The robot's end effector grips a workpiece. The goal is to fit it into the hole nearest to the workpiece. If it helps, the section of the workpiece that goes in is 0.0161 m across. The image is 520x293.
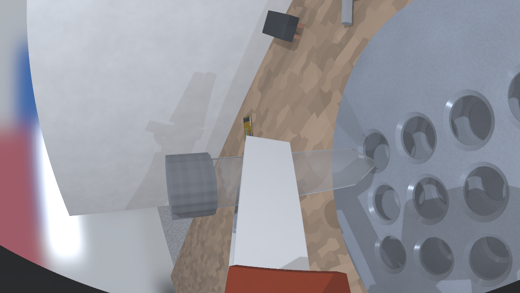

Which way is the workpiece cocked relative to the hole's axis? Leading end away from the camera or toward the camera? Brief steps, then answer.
Leading end at [372, 163]
50 mm back along its center line: [275, 176]
If it were straight, that would be at [273, 181]
The difference has a component of 1.7 px toward the camera
At about 1.17 px/mm, that's 1.7 / 1.17 = 1.5 mm
Its rear end leans asin(1.5 / 50) = 2° that way, so its leading end points away from the camera
So: away

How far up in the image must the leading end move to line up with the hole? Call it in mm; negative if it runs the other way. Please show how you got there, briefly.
Leading end at [372, 163], hole at [373, 151]
Gap along the axis ≈ 2.4 mm
Pushed straight in, it lands at [375, 163]
Its miss has a component of 11.9 px down in the image
Scale that way ≈ 2.16 px/mm
Offset = 11.9 / 2.16 = 5.5 mm
So: 5.5

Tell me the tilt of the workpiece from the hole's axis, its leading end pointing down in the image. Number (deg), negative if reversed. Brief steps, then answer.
Leading end at [372, 163]
50 mm back along its center line: [275, 176]
If it were straight, that would be at [273, 181]
The difference has a component of 4.8 px up in the image
At about 2.83 px/mm, that's 4.8 / 2.83 = 1.7 mm
Its rear end leans asin(1.7 / 50) = 2° that way, so its leading end points down in the image
So: 2
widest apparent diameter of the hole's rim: 37 px
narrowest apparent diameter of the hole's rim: 26 px
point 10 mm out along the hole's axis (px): [358, 153]
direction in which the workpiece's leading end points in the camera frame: [0.91, -0.06, 0.40]
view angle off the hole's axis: 43°
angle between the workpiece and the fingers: 68°
